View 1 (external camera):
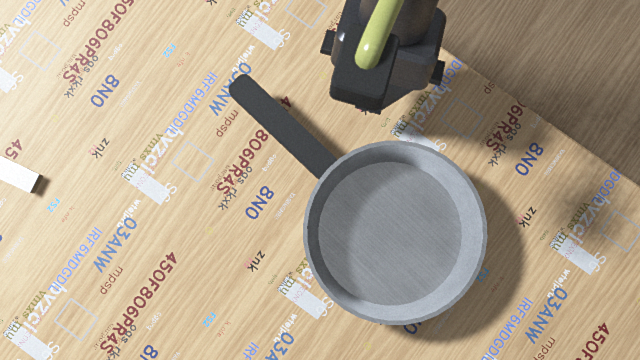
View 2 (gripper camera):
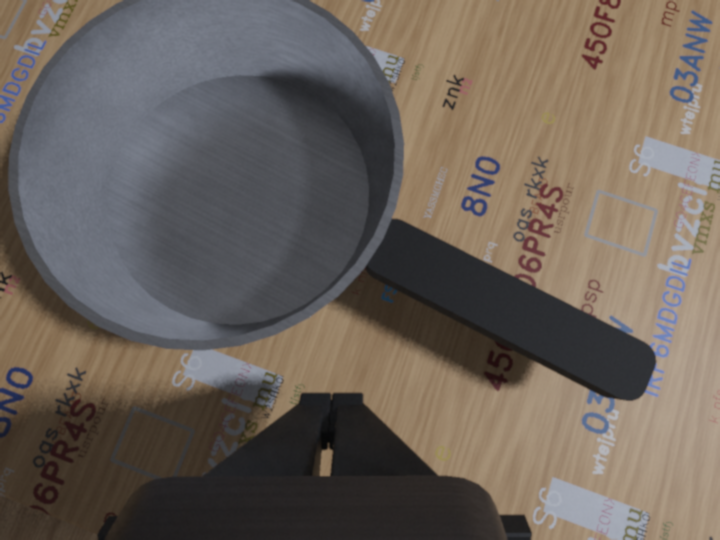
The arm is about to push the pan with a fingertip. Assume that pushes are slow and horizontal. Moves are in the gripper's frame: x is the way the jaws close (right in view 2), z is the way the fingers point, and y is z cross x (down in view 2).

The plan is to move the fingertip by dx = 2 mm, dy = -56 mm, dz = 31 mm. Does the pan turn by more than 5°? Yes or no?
Yes

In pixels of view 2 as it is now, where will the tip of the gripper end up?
(339, 222)

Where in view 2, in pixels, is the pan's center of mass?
(244, 189)

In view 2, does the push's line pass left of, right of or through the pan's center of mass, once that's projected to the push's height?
Right of it
